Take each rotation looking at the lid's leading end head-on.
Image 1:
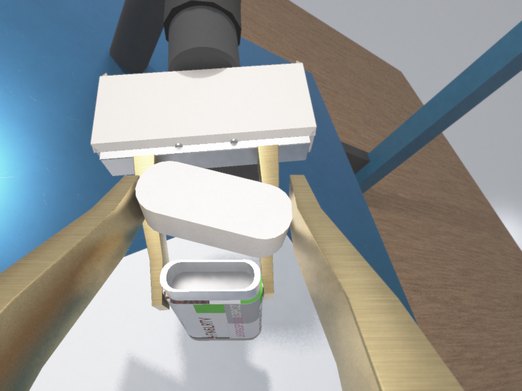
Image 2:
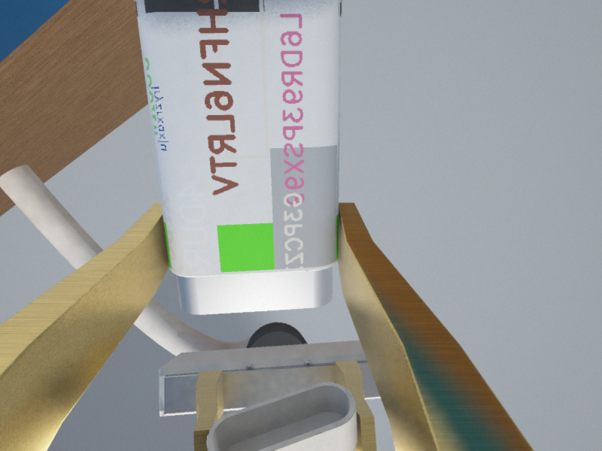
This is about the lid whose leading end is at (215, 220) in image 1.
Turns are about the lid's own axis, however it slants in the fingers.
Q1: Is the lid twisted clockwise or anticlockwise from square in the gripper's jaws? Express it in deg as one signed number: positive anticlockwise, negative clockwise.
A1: +14
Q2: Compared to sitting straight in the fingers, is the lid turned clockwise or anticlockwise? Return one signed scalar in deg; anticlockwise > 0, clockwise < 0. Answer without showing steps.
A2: +14
